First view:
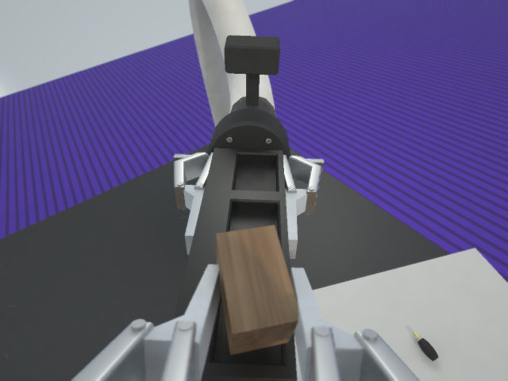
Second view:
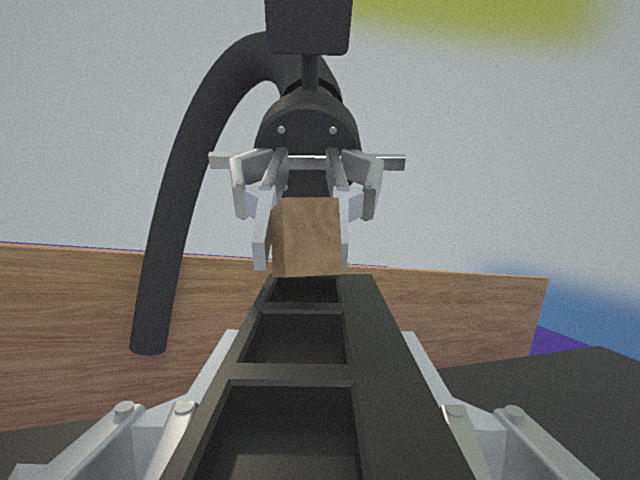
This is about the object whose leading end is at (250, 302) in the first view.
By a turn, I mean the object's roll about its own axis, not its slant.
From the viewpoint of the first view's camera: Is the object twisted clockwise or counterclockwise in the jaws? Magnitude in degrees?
14 degrees counterclockwise
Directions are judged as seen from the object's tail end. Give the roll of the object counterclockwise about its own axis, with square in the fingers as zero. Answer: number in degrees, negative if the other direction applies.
14
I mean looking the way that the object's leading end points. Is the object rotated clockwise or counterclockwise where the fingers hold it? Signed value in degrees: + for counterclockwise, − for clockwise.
14
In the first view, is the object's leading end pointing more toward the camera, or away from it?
Away
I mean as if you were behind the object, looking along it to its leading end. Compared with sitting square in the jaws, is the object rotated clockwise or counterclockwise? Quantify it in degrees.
14 degrees counterclockwise
